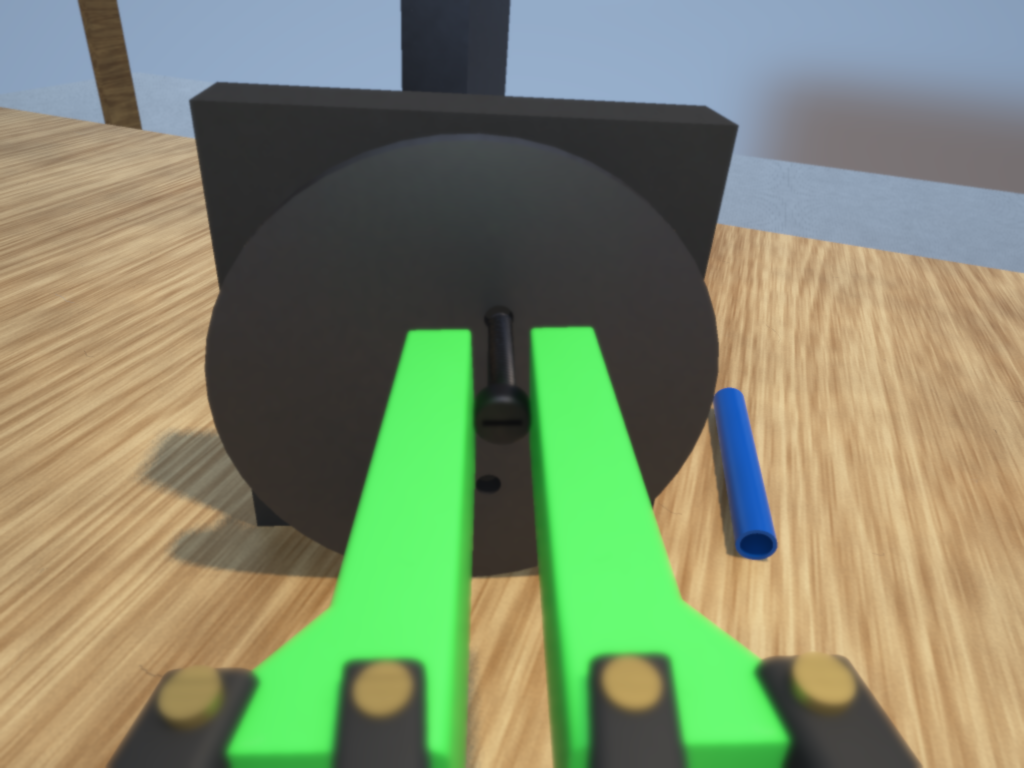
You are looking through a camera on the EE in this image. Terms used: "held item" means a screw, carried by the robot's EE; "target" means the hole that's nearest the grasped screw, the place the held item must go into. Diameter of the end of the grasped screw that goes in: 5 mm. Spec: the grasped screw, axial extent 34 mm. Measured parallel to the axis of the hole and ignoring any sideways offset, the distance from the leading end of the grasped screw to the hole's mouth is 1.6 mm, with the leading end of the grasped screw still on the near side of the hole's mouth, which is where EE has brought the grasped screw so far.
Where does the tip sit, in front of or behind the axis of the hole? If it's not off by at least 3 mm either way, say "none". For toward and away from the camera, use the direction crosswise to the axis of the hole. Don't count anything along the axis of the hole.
none
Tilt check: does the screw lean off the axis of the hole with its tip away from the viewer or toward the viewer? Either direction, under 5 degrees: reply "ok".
ok
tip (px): (500, 323)
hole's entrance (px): (498, 318)
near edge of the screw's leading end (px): (498, 312)
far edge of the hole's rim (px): (501, 331)
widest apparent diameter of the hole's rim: 30 px
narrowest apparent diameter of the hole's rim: 26 px
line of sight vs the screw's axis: 28 degrees
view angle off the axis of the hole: 27 degrees
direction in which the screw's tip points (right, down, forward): [-0.01, -0.54, 0.84]
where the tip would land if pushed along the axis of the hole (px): (499, 319)
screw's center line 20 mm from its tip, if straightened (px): (509, 375)
